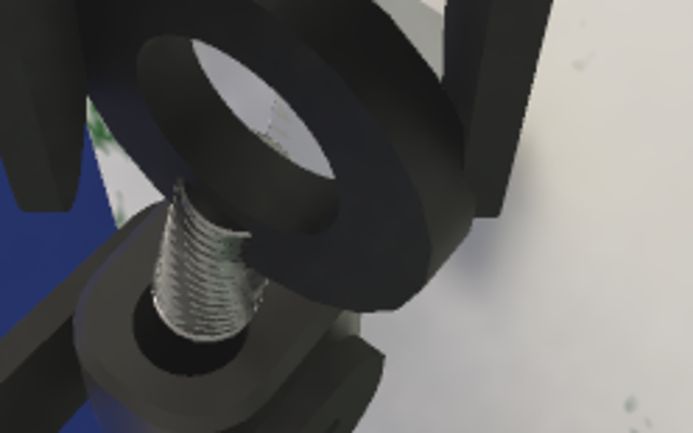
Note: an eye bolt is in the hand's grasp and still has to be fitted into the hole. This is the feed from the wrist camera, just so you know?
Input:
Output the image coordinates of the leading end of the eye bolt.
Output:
[204, 292]

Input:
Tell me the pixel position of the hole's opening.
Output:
[191, 320]

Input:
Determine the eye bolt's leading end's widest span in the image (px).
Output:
106

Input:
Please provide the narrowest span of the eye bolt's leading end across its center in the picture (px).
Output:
98

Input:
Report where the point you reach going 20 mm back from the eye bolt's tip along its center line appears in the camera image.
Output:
[234, 196]

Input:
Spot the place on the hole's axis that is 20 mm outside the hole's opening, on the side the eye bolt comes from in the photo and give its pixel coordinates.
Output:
[178, 218]

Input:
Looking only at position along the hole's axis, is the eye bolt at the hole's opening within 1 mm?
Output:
No

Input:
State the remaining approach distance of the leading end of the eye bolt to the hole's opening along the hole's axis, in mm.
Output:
6.0 mm

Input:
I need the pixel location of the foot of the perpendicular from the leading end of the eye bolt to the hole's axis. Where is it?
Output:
[187, 292]

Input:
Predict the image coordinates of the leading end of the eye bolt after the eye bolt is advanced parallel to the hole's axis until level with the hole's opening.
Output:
[208, 320]

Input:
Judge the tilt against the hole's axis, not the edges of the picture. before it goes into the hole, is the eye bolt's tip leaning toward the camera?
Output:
no

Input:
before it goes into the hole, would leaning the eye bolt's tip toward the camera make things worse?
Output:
no

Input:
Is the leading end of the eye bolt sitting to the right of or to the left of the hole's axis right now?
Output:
Right

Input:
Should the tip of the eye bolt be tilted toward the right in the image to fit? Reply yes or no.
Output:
yes
